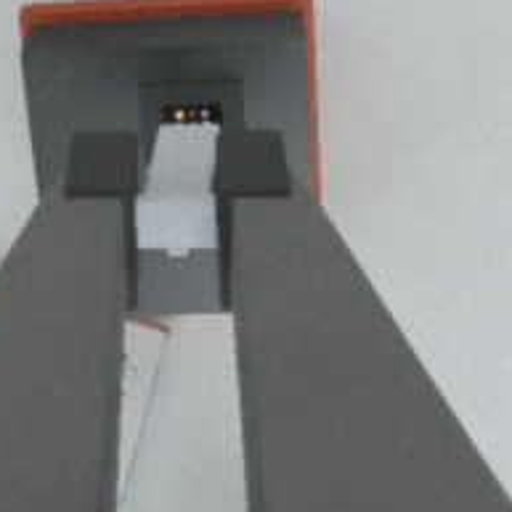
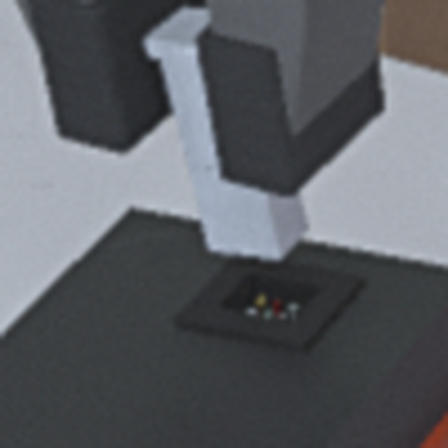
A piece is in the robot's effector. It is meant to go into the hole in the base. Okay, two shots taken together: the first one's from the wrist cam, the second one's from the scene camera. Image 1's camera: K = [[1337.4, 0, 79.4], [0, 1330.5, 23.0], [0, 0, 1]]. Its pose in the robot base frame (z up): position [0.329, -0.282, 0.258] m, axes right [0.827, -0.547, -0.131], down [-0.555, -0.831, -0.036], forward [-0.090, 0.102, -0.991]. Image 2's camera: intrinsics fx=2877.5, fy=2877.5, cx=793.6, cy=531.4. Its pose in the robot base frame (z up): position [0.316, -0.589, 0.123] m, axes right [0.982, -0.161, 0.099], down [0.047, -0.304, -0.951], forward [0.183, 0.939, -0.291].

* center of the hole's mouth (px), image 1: [192, 124]
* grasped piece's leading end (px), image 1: [191, 143]
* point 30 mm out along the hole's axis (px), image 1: [187, 222]
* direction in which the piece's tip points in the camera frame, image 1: [0.16, -0.35, 0.92]
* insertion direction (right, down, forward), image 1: [0.10, -0.37, 0.92]
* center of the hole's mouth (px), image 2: [270, 297]
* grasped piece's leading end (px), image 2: [259, 240]
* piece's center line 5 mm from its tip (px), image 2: [249, 199]
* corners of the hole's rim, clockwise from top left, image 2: [248, 272], [323, 287], [292, 322], [216, 307]
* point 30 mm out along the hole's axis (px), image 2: [219, 49]
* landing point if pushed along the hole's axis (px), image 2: [270, 296]
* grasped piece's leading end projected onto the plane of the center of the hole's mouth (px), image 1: [192, 123]

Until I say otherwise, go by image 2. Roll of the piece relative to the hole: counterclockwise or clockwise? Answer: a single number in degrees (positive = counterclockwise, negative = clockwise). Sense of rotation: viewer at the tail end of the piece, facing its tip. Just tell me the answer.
0

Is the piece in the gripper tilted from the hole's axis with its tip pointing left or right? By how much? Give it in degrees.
2° right
